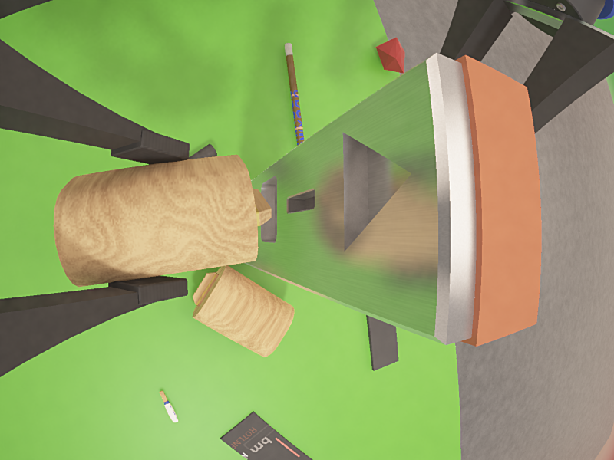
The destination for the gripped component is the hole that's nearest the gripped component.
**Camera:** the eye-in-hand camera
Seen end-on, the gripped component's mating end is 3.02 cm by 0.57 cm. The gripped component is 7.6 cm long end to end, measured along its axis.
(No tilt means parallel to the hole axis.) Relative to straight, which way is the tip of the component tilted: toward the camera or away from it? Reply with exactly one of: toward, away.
toward
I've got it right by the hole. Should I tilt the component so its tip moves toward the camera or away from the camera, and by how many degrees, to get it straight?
Tip away from the camera, 2°
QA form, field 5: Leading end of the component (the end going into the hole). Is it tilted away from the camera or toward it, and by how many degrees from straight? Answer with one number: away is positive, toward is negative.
-2°
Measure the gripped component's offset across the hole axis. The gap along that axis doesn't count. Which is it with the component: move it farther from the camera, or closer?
Move it closer to the camera, 6.2 mm.
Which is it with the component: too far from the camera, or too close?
Too far from the camera, 6.2 mm.
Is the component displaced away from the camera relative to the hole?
Yes
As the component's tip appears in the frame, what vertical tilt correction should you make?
Tip tilted down
